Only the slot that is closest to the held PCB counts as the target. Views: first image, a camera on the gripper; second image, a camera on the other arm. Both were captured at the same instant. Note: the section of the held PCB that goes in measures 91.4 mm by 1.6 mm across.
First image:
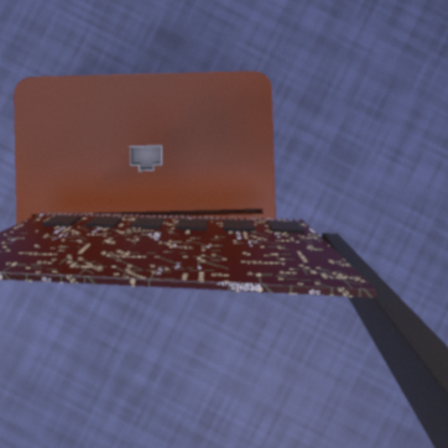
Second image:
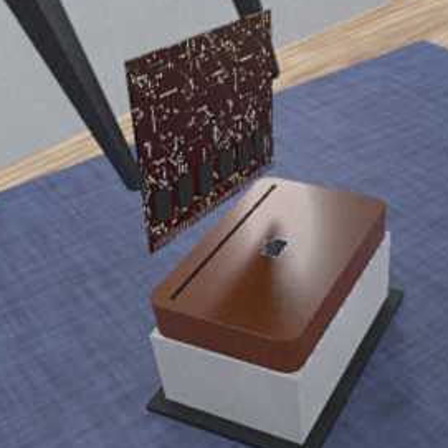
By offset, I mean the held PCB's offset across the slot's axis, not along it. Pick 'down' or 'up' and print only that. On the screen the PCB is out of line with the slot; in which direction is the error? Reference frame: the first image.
up

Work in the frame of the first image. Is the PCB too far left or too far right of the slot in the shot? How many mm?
Right, 7 mm

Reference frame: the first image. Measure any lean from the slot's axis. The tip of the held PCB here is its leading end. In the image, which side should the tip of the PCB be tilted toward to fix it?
Left

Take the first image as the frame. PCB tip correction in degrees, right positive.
-8

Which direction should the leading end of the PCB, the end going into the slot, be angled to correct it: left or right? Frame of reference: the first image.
left
